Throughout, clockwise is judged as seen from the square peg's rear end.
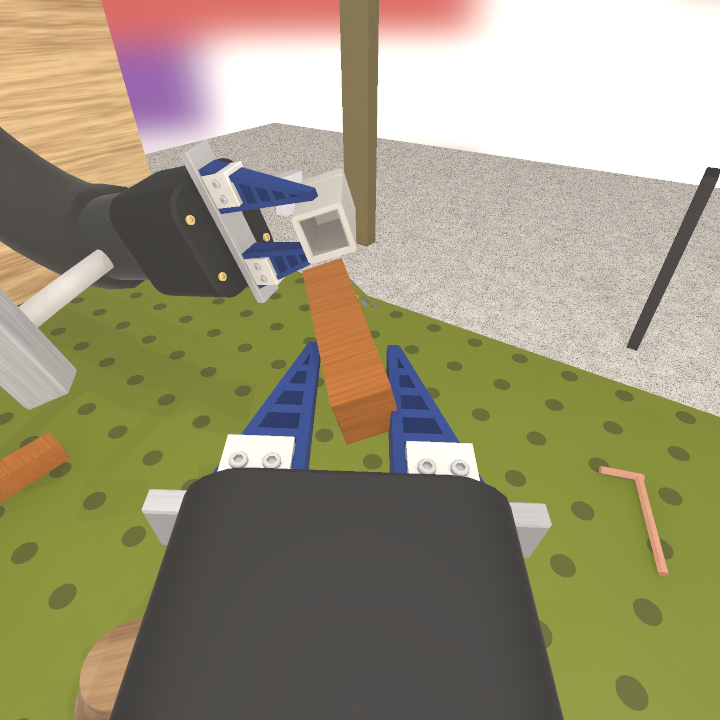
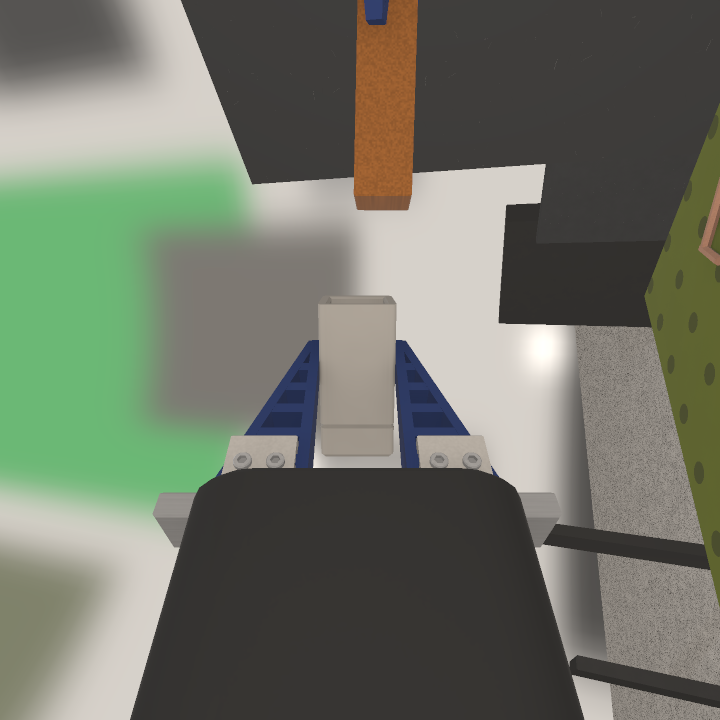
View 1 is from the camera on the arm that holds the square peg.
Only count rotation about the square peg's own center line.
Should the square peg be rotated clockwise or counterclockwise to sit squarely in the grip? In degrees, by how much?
Clockwise, 16.3°
